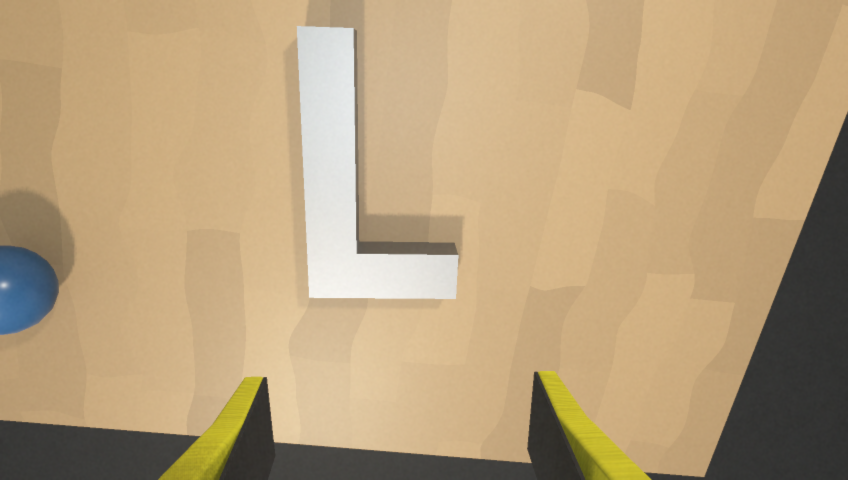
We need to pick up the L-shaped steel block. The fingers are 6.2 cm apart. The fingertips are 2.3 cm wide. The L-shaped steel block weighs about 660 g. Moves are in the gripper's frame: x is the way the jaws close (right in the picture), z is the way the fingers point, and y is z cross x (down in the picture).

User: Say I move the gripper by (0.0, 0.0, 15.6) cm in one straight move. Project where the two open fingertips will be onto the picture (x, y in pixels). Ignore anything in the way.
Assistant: (341, 223) and (459, 222)

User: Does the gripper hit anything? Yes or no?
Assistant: Yes
